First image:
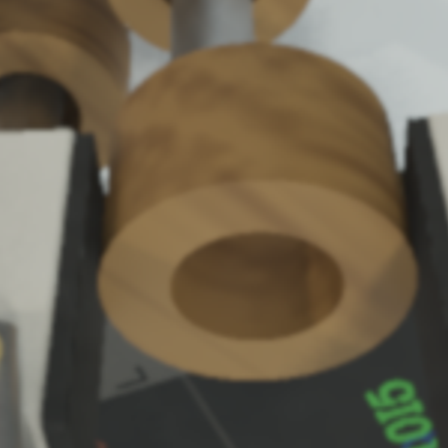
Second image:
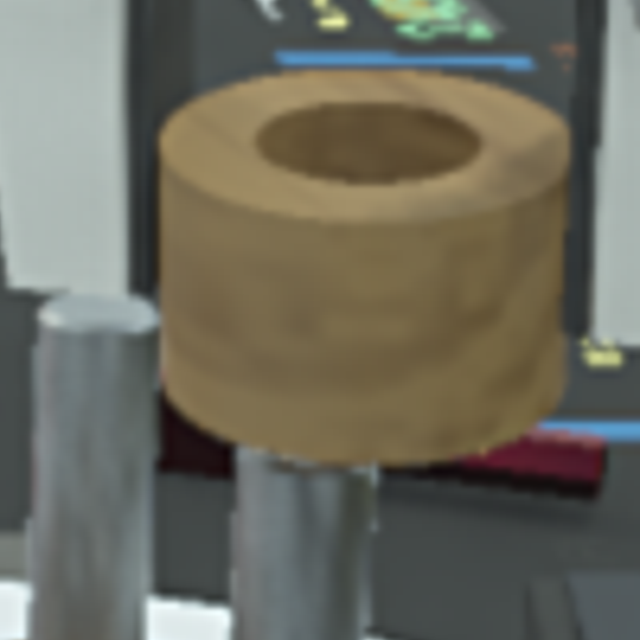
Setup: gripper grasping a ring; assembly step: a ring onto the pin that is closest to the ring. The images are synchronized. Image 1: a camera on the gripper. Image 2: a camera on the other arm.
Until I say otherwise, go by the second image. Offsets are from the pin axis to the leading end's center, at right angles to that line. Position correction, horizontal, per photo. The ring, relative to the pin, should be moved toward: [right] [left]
Left
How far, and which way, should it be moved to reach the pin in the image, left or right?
3.5 mm left
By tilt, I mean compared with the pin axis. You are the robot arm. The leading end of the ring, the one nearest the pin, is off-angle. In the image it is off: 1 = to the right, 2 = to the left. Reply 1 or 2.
1
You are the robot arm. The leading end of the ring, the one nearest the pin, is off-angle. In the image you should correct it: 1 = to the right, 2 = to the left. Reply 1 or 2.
2
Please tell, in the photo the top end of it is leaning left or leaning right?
left
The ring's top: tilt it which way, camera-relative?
Away from the camera.
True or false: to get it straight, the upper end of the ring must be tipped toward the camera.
False
